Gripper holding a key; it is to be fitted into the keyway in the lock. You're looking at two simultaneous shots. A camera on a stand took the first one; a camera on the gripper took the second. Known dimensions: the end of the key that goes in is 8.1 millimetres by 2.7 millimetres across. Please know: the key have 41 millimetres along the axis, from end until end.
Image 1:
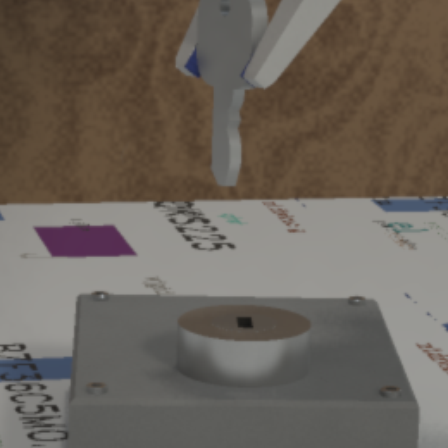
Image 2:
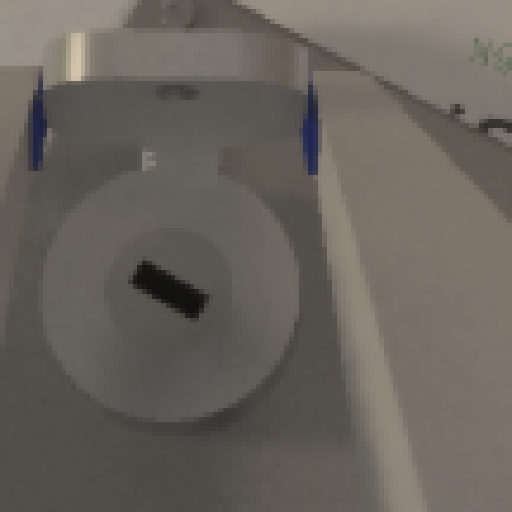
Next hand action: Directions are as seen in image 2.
Tilt the key's back end 4° left and 3° up in the image, pivoting on its tip. Twist it 30° clockwise, as seen from its back end. Move the key 2.7 mm left and 3.9 mm down in the image. Then guide it straight in.
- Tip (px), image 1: (226, 185)
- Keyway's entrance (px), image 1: (244, 322)
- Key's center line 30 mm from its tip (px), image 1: (231, 41)
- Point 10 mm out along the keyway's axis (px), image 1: (246, 277)
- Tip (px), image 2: (173, 179)
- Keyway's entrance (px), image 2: (169, 290)
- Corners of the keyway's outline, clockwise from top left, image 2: (143, 258), (210, 296), (195, 322), (128, 283)
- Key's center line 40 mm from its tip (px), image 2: (175, 59)
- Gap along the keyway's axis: 29.7 mm
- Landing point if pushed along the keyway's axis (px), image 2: (193, 254)
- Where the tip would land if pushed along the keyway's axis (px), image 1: (222, 321)
